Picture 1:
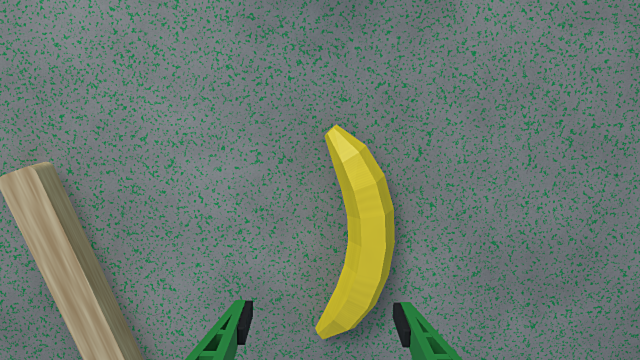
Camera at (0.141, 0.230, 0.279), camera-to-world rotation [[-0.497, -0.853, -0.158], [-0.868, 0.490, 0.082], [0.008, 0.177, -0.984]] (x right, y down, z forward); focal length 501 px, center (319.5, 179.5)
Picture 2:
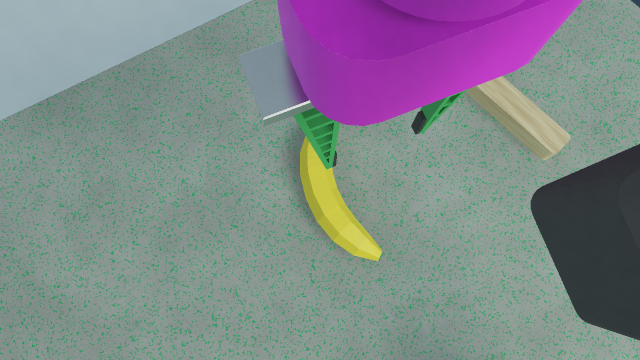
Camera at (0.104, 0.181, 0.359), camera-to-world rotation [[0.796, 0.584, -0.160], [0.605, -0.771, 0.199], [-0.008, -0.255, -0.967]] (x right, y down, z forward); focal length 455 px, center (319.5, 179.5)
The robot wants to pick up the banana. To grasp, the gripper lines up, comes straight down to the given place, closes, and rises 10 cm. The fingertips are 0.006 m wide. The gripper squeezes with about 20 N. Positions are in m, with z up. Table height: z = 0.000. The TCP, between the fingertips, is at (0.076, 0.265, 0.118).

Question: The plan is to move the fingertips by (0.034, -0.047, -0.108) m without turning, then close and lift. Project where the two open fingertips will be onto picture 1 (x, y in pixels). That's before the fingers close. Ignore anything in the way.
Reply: (319, 129) and (408, 130)

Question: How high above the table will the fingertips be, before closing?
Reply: 0.010 m

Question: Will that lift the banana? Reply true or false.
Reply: false
